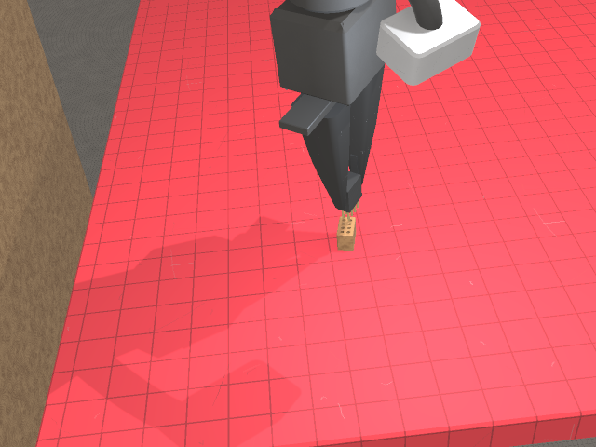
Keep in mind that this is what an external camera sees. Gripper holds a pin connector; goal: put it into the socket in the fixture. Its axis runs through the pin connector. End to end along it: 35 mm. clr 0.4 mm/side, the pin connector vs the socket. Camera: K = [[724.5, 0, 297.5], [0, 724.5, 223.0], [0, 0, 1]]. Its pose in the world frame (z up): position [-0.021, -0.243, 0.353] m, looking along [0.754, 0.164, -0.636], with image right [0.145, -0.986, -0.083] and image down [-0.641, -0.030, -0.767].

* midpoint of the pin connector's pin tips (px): [350, 212]
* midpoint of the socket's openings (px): [346, 225]
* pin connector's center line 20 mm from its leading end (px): [349, 194]
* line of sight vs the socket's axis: 50.0°
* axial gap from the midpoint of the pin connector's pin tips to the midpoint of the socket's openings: 12.4 mm
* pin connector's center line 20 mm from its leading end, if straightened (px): [349, 193]
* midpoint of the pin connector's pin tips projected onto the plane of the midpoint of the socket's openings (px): [351, 224]
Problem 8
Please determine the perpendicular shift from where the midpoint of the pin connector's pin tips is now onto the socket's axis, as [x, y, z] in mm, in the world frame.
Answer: [-2.0, 3.9, 0.0]
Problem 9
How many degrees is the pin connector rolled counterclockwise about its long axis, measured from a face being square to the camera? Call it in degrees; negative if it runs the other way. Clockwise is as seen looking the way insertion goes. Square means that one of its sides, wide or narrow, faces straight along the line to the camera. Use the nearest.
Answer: -31.2
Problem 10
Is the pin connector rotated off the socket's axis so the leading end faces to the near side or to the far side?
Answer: far side
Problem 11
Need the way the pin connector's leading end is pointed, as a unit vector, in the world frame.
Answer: [0.12, -0.01, -0.99]
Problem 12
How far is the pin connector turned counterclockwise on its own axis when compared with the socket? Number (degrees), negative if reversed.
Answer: -22.6
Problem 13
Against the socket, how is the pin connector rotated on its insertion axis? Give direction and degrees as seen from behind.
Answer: Clockwise 22.6°
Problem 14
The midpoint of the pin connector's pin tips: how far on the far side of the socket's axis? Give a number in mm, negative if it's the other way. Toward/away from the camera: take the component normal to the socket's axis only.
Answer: 1.4
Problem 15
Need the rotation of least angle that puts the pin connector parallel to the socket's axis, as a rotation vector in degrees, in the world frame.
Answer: [0, 7, 0]
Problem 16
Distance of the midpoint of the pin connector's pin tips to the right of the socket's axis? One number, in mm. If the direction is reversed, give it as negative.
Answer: 4.2
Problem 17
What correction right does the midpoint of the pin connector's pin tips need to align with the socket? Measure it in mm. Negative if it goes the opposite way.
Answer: -4.2
